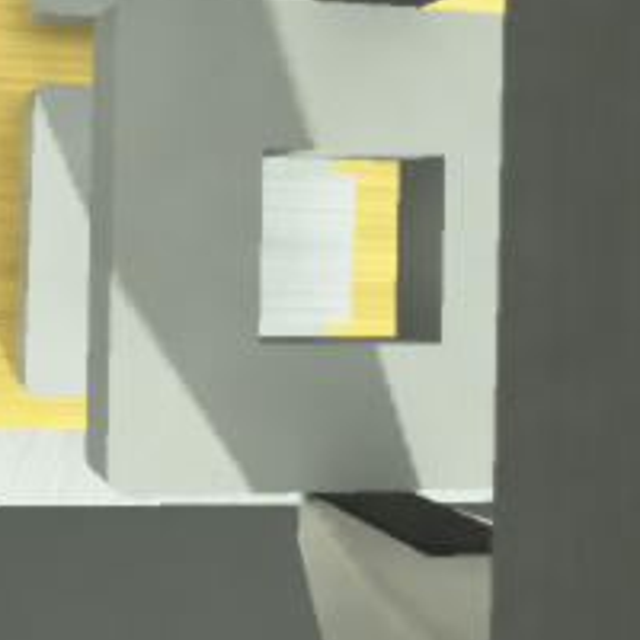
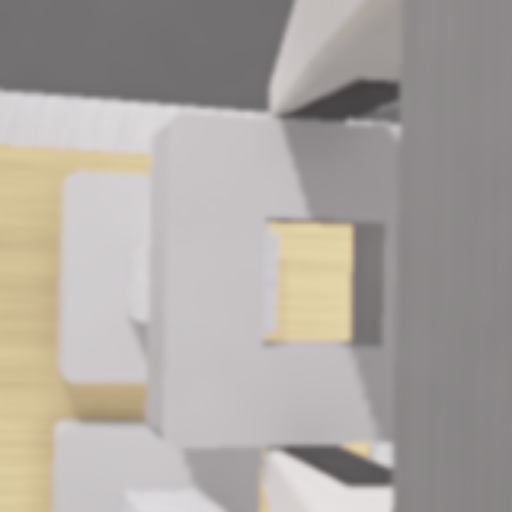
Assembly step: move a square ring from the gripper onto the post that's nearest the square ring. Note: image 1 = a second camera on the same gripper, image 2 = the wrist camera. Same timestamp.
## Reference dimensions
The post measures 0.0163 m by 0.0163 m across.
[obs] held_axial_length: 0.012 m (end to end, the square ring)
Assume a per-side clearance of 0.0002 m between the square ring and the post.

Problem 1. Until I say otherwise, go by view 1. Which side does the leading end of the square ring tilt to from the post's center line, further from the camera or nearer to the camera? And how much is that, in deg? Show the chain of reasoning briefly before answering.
If it were straight, the square ring would be seen about 17° from end-on
It's seen about 17° from end-on
Its tail end leans 17 - 17 = 0°
Answer: 0°
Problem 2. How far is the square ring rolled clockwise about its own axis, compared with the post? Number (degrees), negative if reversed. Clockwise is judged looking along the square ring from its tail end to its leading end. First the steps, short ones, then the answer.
Across its leading end, its midline runs from [308, 472] to [318, 21]
Matched to the post, that would run from [305, 472] to [321, 21]
So it's rolled about 1° anticlockwise
Answer: -1
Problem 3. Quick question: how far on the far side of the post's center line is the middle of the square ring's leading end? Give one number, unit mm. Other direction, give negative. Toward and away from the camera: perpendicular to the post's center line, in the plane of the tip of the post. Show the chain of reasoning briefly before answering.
View 1: leading end at [313, 247], post at [281, 246]
View 2: leading end at [296, 282], post at [230, 281]
Let g be the gap along the axis, d the offset away from view 1's camera, and s the offset downward in view 1
s ≈ 0.0 mm
In view 1 it looks 3.0 mm out along the axis: 0.27 g + 0.96 d = 3.0
In view 2 it looks 9.3 mm out along the axis: 0.26 g - 0.97 d = 9.3
Solving: g = 23.1 mm, d = -3.4 mm
Answer: -3.4
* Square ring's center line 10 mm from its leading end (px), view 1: [346, 247]
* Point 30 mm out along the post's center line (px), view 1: [372, 248]
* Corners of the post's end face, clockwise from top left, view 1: [211, 167], [355, 175], [349, 322], [206, 319]
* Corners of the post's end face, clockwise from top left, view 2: [183, 228], [280, 233], [276, 332], [179, 330]
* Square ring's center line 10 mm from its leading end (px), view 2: [319, 283]
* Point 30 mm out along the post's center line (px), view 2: [287, 282]
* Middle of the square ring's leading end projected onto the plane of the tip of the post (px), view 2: [251, 281]
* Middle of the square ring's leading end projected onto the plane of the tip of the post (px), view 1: [250, 245]
